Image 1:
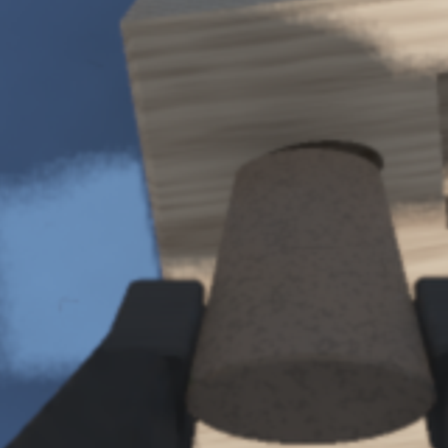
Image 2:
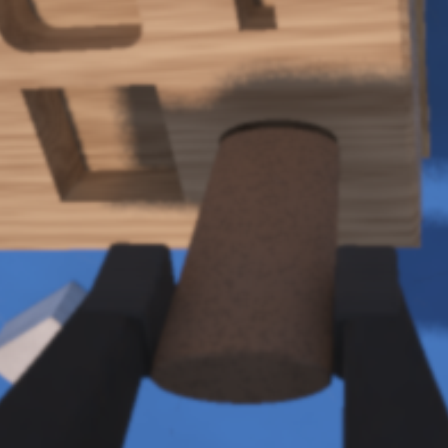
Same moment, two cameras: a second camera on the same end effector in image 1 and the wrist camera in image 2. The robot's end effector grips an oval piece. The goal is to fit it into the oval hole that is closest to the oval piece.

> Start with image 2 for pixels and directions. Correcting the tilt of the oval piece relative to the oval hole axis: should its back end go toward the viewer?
No
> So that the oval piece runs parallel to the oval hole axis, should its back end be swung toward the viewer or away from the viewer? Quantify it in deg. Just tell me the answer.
2 degrees away
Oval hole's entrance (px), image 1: [312, 171]
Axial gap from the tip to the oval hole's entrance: 2 mm
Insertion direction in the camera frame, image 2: [0.10, -0.50, 0.86]
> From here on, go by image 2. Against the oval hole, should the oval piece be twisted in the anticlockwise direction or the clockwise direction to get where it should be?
anticlockwise
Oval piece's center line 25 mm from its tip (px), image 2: [266, 229]
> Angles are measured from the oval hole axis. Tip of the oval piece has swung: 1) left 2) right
1
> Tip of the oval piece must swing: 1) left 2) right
2
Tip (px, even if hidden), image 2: [279, 149]
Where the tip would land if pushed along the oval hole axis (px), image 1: [306, 171]
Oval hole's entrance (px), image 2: [277, 142]
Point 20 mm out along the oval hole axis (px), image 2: [256, 202]
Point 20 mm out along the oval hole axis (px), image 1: [325, 224]
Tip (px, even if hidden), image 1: [308, 177]
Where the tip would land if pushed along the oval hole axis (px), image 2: [281, 142]
